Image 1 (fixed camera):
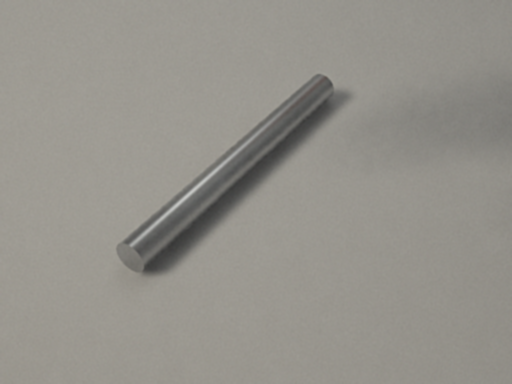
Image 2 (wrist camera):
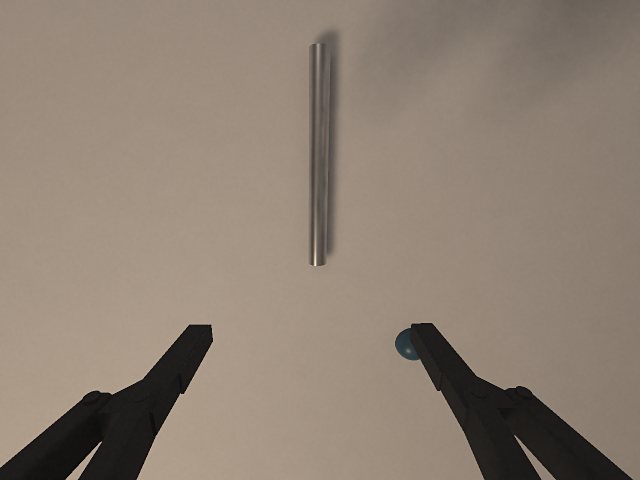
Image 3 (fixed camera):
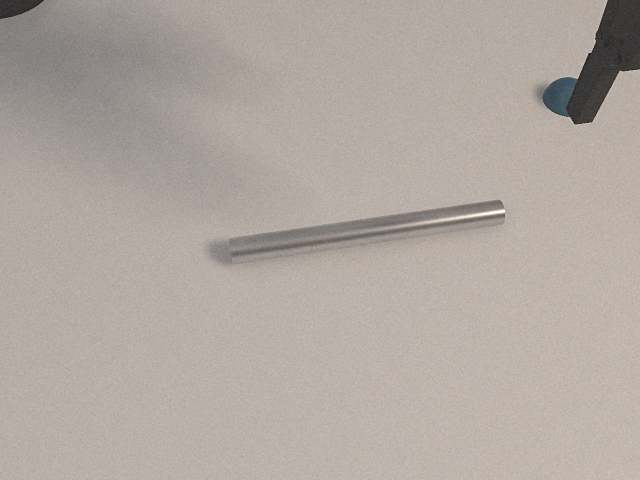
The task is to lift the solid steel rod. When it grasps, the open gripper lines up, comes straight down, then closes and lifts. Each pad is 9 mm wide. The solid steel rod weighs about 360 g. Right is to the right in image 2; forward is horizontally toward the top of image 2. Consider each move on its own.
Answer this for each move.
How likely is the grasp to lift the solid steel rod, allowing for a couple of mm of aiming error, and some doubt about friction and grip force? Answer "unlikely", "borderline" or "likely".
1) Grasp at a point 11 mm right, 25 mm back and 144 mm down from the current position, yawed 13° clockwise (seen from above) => unlikely
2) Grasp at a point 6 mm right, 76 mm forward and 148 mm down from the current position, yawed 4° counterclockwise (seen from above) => likely
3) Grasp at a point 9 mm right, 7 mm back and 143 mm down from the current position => unlikely
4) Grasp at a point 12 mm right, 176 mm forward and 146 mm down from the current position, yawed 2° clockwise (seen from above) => unlikely
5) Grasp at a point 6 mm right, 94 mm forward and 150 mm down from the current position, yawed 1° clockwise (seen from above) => likely
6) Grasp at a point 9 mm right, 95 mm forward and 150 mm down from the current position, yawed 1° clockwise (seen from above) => likely
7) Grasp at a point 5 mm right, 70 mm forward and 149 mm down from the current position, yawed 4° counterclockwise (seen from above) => likely
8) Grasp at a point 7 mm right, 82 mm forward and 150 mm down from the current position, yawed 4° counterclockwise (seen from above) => likely
